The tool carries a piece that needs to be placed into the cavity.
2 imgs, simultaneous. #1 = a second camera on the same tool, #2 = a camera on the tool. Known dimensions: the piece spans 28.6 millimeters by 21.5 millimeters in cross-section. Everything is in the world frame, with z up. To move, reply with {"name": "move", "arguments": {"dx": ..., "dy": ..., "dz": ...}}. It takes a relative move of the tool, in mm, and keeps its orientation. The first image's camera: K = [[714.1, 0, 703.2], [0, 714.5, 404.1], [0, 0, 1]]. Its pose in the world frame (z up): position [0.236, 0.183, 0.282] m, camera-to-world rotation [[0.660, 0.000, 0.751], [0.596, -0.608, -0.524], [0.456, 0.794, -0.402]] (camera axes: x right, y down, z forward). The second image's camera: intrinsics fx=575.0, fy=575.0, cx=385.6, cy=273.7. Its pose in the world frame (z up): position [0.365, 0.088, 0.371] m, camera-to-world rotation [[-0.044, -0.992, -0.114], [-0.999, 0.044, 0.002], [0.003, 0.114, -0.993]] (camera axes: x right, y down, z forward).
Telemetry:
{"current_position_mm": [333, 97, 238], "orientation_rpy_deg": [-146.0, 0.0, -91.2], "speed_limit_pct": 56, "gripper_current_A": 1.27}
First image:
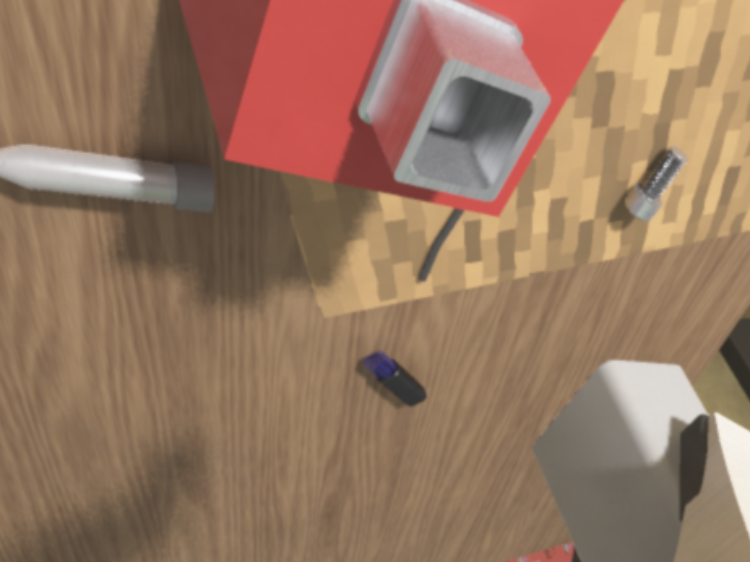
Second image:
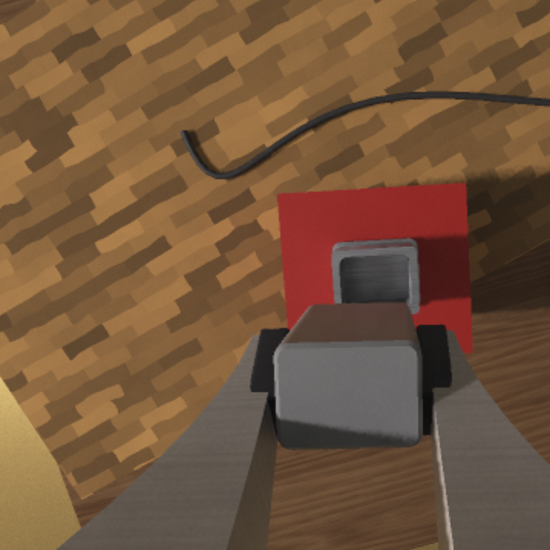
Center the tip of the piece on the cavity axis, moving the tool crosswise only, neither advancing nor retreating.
{"name": "move", "arguments": {"dx": 5, "dy": -3, "dz": 0}}

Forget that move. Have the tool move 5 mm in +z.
{"name": "move", "arguments": {"dx": 0, "dy": 0, "dz": 5}}
